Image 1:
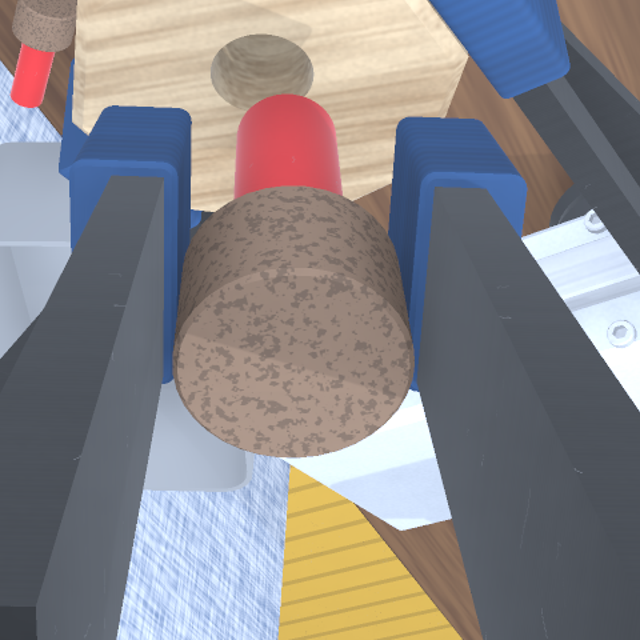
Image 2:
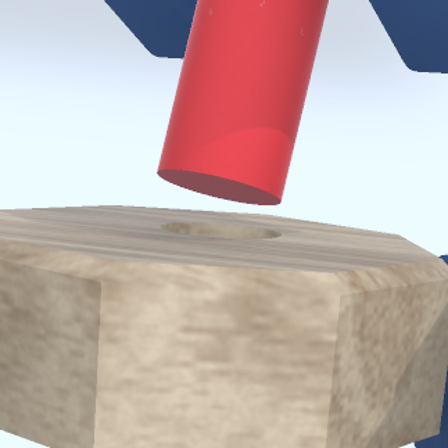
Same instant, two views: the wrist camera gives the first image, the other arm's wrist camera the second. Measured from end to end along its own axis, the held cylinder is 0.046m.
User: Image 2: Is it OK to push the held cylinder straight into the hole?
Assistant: Not yet. Tilt the held cylinder's rear end 9.2° left and 14.2° toward the camera, pivoting on its leading end. Move the held cylinder 0.007 m away from the camera. Then slide it straight in.
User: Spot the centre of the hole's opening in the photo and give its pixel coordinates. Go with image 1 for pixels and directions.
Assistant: [262, 74]
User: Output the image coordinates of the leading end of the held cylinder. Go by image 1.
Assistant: [286, 139]
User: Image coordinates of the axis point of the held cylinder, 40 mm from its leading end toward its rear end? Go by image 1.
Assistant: [292, 331]
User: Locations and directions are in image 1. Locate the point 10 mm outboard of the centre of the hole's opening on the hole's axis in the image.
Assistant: [260, 130]
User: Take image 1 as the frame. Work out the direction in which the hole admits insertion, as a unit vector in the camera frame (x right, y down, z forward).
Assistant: [0.00, -0.76, 0.65]
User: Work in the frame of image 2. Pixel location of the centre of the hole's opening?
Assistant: [220, 230]
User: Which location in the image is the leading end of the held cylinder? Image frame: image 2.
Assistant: [219, 188]
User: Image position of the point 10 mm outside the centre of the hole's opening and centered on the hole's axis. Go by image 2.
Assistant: [227, 133]
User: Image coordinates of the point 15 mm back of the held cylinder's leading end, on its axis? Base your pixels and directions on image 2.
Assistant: [254, 39]
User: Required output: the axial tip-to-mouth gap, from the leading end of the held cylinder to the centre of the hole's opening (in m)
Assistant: 0.005 m
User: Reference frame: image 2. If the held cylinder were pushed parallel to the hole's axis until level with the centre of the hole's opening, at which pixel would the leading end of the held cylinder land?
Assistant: [215, 238]
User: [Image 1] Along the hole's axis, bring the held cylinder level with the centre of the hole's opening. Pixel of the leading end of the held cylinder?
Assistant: [286, 112]
